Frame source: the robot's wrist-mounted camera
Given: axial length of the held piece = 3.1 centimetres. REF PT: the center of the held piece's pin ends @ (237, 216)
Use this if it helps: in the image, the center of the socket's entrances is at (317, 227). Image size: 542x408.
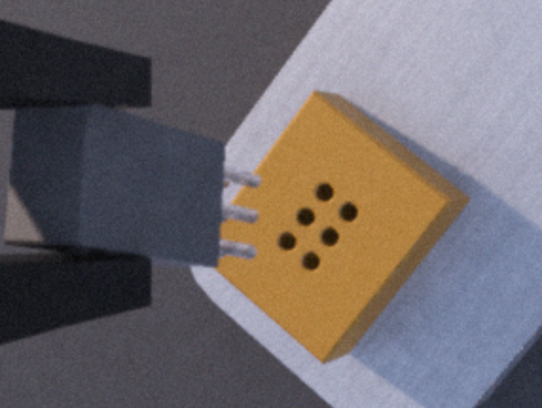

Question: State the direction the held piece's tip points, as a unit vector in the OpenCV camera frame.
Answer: [0.53, 0.13, 0.84]
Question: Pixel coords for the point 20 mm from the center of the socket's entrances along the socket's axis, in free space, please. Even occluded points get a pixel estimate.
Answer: (256, 235)
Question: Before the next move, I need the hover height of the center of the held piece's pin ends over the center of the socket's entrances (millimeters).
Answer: 18.8 mm
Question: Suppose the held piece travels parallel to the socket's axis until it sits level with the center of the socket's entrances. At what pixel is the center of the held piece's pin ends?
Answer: (296, 211)
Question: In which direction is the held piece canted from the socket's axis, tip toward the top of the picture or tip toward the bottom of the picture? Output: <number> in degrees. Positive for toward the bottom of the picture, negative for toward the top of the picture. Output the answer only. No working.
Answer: 9
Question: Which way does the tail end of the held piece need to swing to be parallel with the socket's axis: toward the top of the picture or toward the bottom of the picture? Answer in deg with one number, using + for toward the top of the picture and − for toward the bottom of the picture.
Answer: -9
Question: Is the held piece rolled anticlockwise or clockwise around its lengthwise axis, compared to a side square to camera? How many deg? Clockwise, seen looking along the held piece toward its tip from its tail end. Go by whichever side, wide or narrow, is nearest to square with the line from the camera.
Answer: Anticlockwise, 11°
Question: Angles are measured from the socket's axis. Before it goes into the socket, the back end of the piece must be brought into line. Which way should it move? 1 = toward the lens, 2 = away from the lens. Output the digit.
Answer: 1
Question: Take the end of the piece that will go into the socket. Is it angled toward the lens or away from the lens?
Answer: Toward the lens
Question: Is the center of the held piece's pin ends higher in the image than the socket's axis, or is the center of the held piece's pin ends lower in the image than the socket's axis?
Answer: Higher
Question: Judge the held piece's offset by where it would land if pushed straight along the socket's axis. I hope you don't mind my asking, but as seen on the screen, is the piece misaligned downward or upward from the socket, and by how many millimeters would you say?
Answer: Upward, 2.0 mm
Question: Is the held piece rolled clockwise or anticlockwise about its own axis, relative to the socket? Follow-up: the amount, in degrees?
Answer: Anticlockwise, 38°
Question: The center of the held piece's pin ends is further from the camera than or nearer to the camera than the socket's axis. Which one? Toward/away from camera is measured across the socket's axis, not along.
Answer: Further
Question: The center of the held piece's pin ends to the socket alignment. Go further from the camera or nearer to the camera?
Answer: Nearer
